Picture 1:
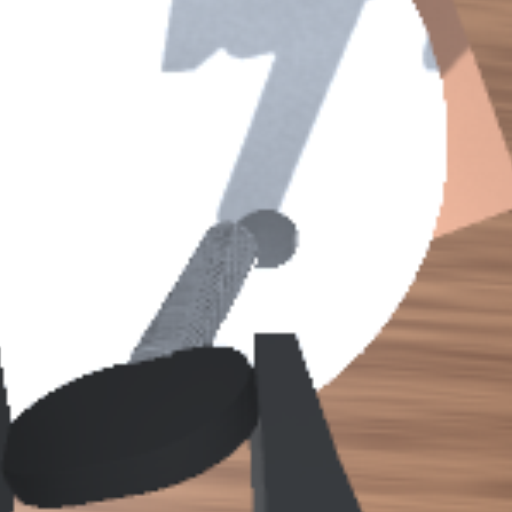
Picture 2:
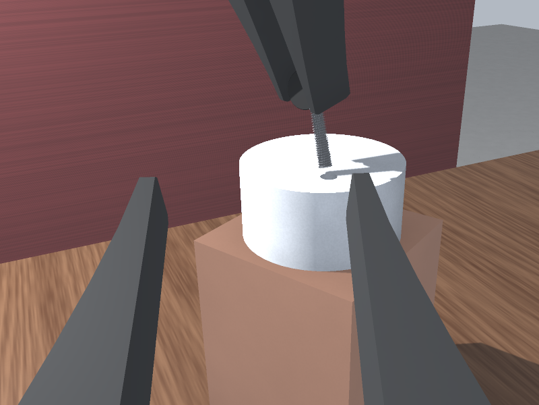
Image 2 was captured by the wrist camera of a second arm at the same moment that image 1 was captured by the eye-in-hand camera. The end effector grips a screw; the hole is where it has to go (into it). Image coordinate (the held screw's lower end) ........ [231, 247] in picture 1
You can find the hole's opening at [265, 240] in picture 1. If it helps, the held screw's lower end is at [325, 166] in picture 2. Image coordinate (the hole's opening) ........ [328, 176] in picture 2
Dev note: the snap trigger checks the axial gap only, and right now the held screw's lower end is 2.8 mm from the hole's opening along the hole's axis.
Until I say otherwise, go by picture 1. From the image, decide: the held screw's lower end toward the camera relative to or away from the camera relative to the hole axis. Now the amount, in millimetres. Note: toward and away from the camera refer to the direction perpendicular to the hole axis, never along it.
toward, 1.2 mm

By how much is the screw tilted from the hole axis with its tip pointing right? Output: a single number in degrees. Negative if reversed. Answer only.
17
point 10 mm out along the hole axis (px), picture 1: [271, 289]
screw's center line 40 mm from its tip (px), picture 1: [96, 482]
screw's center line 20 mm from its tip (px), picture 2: [317, 118]
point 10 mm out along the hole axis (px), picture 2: [329, 153]
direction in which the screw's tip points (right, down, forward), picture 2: [0.17, 0.97, 0.16]
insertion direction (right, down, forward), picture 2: [0.03, 0.91, 0.42]
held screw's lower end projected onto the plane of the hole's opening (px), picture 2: [325, 173]
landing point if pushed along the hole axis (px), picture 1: [230, 233]
